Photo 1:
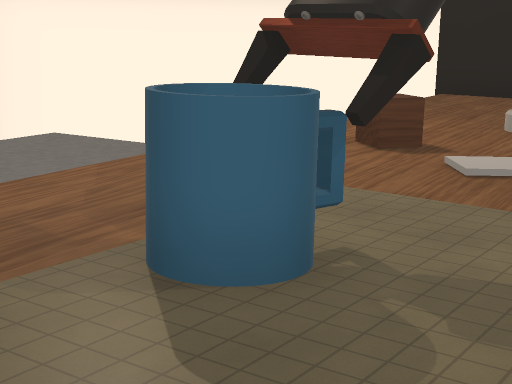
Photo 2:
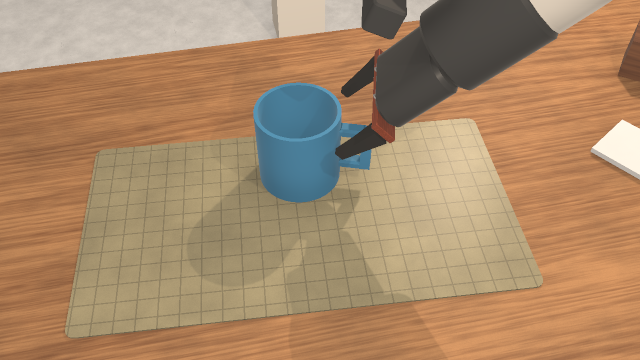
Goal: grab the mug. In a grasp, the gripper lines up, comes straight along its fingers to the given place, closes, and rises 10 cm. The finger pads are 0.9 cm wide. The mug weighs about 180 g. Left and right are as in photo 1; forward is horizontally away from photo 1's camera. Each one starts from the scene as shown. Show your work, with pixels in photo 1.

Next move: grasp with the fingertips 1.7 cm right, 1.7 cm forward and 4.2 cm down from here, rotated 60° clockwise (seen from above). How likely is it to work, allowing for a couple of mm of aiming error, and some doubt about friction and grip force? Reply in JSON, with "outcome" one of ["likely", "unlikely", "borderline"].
Open fingertips: [304, 208] and [333, 180]
Their height above the table: 2.2 cm
Way in: a finger hits the mug at [313, 188].
Answer: {"outcome": "unlikely"}

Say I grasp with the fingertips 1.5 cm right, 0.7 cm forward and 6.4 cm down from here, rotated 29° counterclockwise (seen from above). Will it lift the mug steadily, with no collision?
Open fingertips: [246, 233] and [388, 247]
Their height above the table: 0.1 cm
Way in: a finger hits the table at [390, 246].
Answer: No
